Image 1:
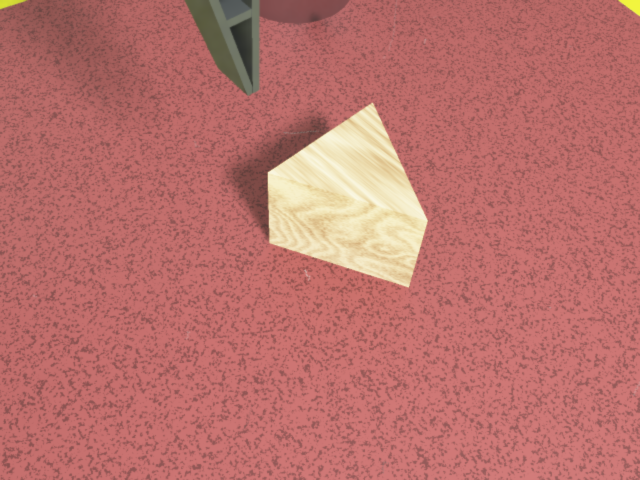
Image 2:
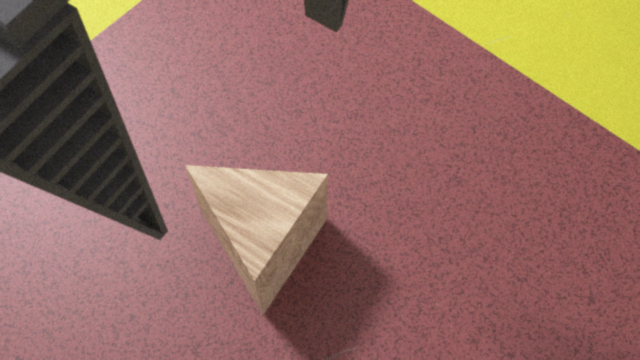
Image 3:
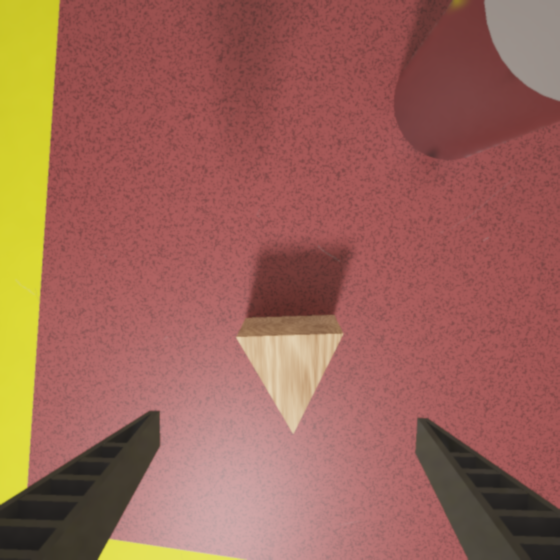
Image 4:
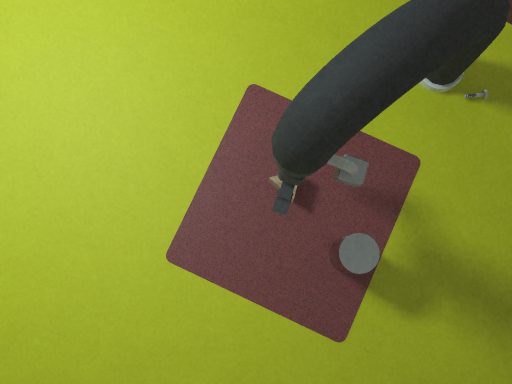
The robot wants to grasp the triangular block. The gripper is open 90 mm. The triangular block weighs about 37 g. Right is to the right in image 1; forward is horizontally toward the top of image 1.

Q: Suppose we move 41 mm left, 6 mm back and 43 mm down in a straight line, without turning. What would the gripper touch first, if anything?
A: Nothing
